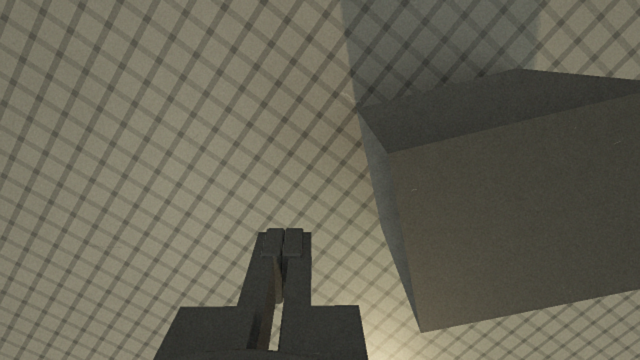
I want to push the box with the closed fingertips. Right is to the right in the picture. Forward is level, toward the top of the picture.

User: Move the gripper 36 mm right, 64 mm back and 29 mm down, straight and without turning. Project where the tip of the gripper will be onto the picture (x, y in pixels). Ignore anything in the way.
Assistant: (366, 325)

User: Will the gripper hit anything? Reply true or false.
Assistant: false

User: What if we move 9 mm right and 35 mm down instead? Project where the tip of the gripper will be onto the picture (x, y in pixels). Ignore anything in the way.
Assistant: (311, 207)

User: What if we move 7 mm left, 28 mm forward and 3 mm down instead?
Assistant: (264, 175)
